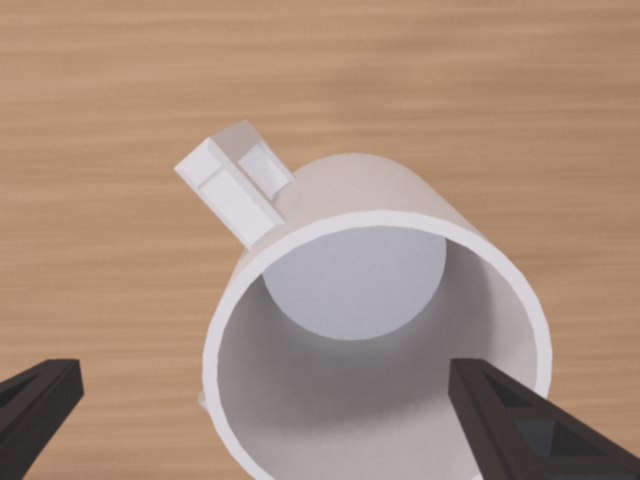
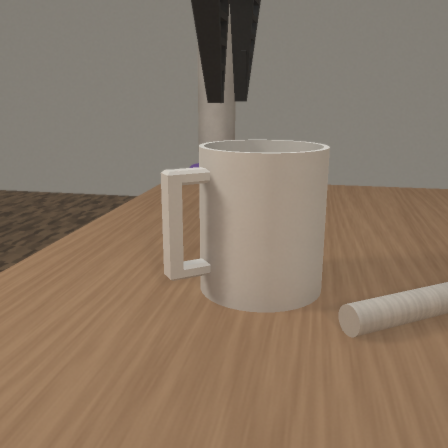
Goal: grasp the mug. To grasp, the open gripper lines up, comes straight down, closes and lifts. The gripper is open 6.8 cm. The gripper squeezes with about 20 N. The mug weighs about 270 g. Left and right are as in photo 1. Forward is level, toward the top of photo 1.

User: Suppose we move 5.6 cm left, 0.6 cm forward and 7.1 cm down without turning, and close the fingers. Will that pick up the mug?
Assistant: No.
